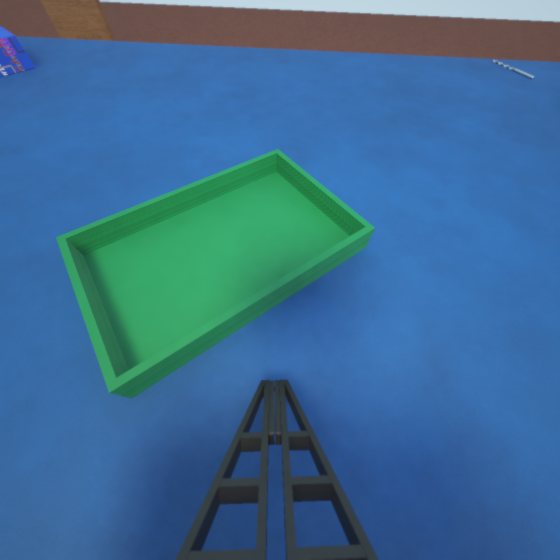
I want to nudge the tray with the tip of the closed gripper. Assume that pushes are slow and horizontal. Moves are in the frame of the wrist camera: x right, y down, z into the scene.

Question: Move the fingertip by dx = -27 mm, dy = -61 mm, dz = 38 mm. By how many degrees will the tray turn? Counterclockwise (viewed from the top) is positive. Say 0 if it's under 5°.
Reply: 0
